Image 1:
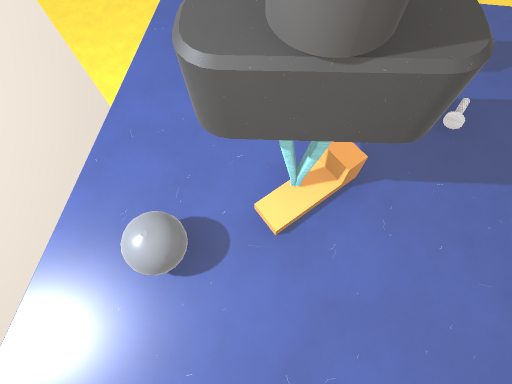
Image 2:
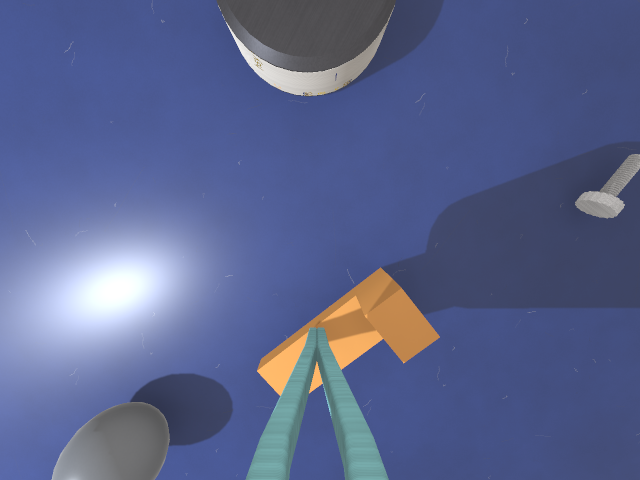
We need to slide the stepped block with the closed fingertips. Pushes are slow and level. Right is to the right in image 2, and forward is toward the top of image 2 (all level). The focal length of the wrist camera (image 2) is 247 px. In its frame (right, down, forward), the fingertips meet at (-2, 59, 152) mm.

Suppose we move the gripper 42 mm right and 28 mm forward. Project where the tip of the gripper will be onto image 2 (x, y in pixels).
(387, 292)

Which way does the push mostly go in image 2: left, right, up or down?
right

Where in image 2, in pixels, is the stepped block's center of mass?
(353, 330)

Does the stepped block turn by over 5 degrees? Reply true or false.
true
